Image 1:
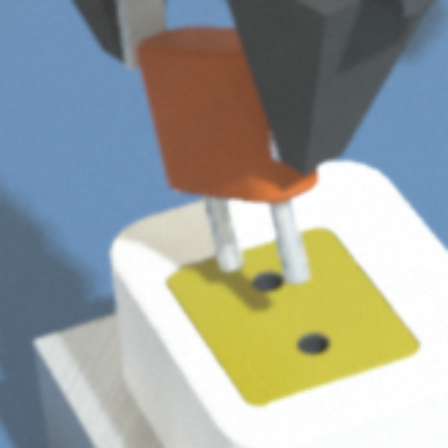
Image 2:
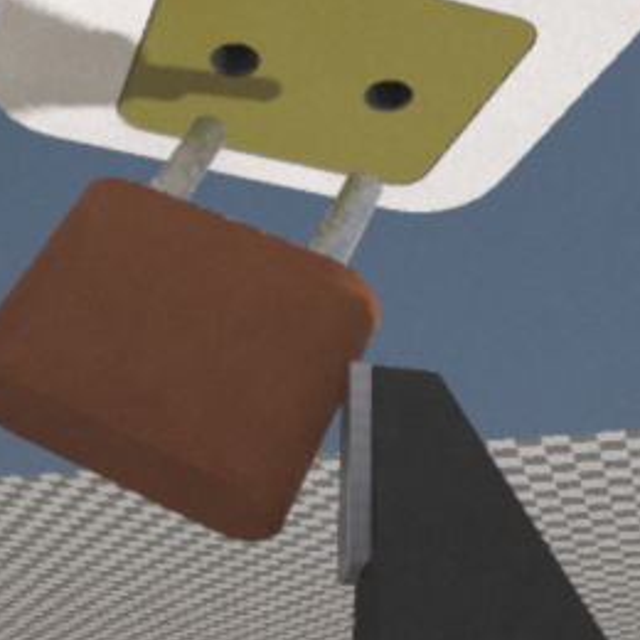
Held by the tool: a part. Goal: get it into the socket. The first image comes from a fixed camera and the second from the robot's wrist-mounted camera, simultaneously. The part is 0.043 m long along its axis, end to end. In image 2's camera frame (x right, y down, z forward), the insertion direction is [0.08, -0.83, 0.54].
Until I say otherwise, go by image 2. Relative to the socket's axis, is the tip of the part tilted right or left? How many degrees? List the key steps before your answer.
Tip at [287, 154]
30 mm back along its center line: [169, 351]
If it were straight, that would be at [284, 394]
The difference has a component of 113.7 px left
At about 10.0 px/mm, that's 113.7 / 10.0 = 11.4 mm
Its rear end leans asin(11.4 / 30) = 22° that way, so its tip points right
Answer: 22 degrees right

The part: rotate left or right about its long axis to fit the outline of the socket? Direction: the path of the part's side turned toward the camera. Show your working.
Across its tip, its midline runs from [197, 120] to [383, 189]
Matched to the socket, that would run from [201, 102] to [375, 206]
So it's rolled about 16° left
Answer: right

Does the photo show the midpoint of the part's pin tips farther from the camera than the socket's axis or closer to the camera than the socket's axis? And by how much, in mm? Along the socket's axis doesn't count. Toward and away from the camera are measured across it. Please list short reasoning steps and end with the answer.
Image 2: tip at [287, 154], socket at [312, 78]
Image 1: tip at [264, 274], socket at [290, 312]
Let g be the gap along the axis, d the offset away from image 2's camera, and s the offset to the right in image 2
s ≈ -2.8 mm
In image 2 it looks 8.6 mm out along the axis: 0.76 g + 0.65 d + 0.01 s = 8.6
In image 1 it looks 6.7 mm out along the axis: 0.76 g - 0.44 d - 0.47 s = 6.7
Solving: g = 8.8 mm, d = 3.0 mm
Answer: 3.0 mm farther

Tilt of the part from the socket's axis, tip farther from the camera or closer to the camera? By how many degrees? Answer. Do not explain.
8 degrees farther

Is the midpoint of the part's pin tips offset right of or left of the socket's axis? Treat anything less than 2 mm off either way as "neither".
left

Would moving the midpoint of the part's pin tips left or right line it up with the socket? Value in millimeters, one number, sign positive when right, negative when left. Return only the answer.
2.8
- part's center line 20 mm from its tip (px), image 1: [239, 165]
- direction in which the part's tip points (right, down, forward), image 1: [0.19, 0.94, 0.28]
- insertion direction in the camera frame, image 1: [-0.02, 0.80, 0.61]
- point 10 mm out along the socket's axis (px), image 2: [312, 146]
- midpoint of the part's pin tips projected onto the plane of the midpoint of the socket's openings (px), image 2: [288, 95]
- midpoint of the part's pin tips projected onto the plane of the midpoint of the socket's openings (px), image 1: [267, 313]
